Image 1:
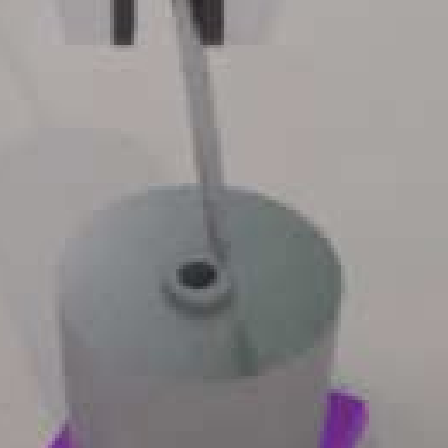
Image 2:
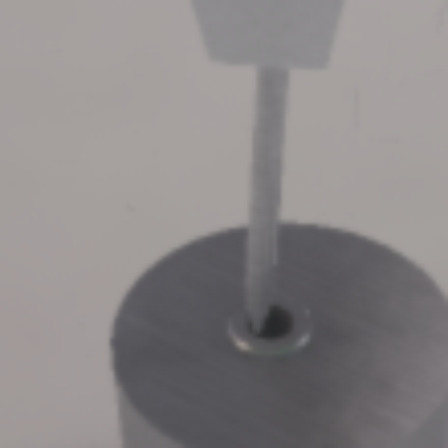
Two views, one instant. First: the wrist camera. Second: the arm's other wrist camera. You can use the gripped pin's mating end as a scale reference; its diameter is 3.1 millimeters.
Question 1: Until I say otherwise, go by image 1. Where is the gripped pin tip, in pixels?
(224, 270)
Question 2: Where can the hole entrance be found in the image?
(197, 275)
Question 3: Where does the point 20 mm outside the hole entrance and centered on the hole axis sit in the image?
(200, 155)
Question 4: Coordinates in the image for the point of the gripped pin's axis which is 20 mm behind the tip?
(206, 146)
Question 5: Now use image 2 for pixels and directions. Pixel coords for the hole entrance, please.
(270, 322)
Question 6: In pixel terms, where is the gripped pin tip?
(256, 332)
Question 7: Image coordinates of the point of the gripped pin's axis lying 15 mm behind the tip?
(263, 216)
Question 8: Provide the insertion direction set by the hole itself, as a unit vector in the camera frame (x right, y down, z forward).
[-0.02, 0.86, 0.52]
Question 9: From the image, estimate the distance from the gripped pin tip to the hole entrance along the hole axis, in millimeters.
1.7
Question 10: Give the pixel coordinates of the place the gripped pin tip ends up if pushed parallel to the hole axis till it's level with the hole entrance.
(256, 343)
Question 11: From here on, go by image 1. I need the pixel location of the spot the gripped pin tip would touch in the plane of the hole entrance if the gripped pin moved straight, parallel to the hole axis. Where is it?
(224, 280)
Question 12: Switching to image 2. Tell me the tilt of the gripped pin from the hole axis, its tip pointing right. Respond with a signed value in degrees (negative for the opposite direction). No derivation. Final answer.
-3
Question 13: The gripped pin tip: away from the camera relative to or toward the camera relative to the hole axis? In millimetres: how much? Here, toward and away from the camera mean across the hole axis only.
3.3 mm toward
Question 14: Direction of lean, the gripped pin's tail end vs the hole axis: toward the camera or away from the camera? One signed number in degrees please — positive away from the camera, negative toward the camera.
7
